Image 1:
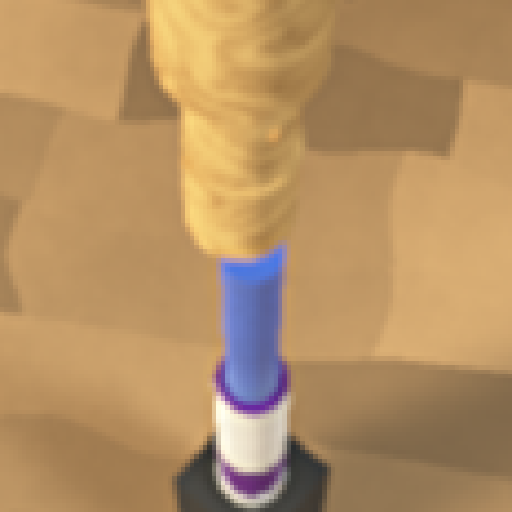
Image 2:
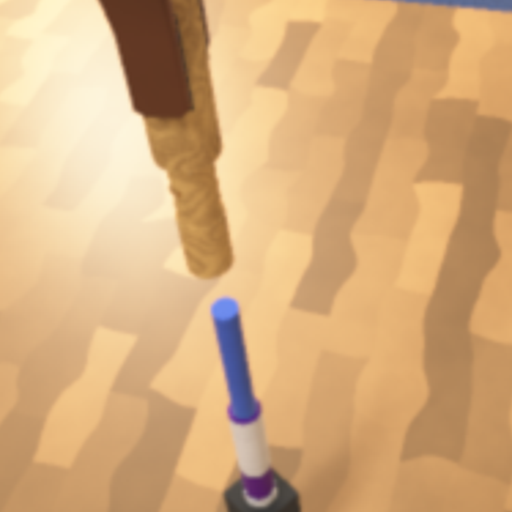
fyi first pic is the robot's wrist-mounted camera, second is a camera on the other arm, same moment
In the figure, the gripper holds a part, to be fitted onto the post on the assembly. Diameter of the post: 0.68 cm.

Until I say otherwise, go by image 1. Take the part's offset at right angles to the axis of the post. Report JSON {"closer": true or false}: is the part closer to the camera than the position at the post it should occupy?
{"closer": true}

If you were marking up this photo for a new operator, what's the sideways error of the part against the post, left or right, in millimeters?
Left, 1.2 mm

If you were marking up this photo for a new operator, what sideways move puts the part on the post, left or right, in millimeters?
Right, 1.2 mm
